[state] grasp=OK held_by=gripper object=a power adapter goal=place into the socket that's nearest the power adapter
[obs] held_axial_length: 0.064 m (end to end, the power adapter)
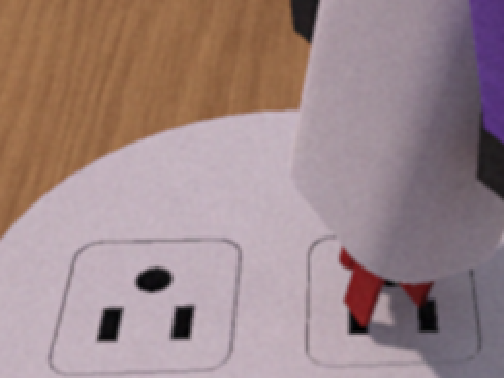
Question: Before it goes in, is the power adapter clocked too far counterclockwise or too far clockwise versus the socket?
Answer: counterclockwise
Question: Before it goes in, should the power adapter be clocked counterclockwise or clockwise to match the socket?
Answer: clockwise
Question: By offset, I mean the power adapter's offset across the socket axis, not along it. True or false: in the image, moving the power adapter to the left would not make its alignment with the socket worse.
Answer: False
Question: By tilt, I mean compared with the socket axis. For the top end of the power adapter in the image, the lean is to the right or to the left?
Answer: right
